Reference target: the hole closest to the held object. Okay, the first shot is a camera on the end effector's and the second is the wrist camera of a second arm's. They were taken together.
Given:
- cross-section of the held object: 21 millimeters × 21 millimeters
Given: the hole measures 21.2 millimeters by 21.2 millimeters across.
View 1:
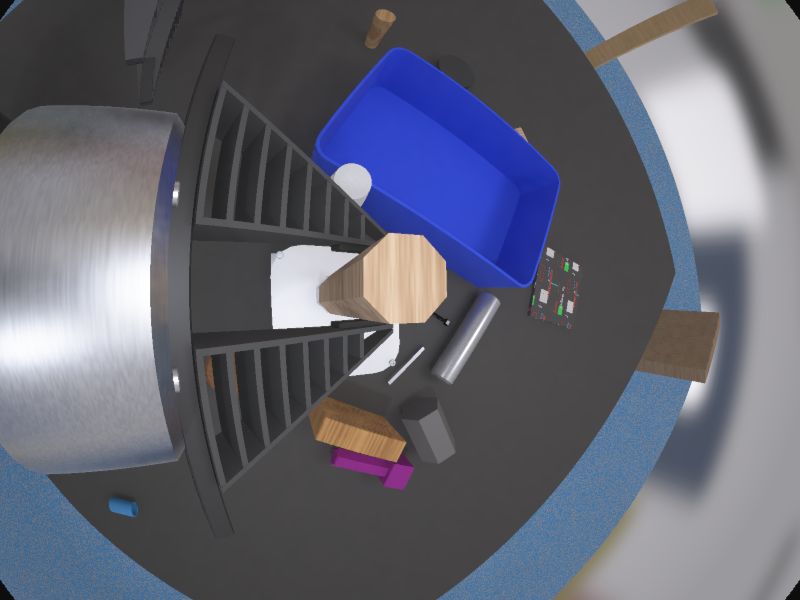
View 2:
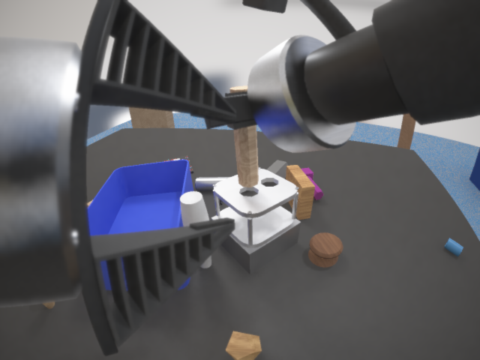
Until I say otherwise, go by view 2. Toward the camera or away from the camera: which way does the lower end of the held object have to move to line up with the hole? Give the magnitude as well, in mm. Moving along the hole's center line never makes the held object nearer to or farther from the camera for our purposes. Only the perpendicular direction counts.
0.0 mm
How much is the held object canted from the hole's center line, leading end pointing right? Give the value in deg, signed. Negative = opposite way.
1.6
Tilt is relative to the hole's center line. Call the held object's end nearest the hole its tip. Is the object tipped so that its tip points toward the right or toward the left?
Its tip points toward the right.
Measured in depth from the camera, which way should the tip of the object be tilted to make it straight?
Toward the camera
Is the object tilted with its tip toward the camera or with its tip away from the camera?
It's tilted 2.6° with its tip away from the camera.
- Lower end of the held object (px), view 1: (337, 294)
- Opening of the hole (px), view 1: (333, 294)
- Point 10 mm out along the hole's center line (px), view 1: (336, 294)
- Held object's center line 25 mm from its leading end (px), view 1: (346, 292)
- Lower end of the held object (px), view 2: (248, 181)
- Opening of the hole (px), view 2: (249, 191)
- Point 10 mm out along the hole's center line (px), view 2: (248, 183)
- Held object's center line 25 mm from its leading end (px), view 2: (247, 161)
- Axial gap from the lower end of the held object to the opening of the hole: 12.3 mm
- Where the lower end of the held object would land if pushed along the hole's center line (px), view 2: (249, 191)
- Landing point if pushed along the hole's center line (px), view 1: (333, 294)
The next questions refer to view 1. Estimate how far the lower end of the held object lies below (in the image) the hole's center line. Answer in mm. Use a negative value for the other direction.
0.0
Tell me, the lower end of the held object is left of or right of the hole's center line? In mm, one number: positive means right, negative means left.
0.0
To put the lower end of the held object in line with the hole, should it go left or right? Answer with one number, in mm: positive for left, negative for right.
0.0
